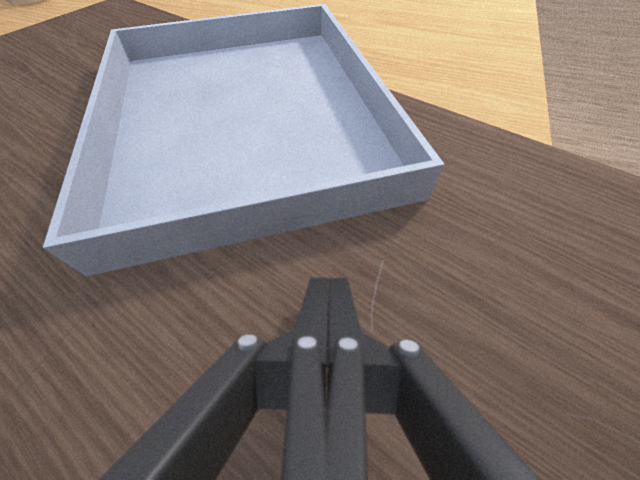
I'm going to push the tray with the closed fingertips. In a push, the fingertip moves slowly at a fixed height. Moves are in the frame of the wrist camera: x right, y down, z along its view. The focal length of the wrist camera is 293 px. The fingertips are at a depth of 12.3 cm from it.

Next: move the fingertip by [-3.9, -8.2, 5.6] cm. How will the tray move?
It slides along with almost no turn.

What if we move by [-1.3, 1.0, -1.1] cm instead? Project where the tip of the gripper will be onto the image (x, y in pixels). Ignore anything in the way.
[296, 324]

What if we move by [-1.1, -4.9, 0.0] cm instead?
[302, 178]

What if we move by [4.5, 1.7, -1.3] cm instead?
[449, 346]
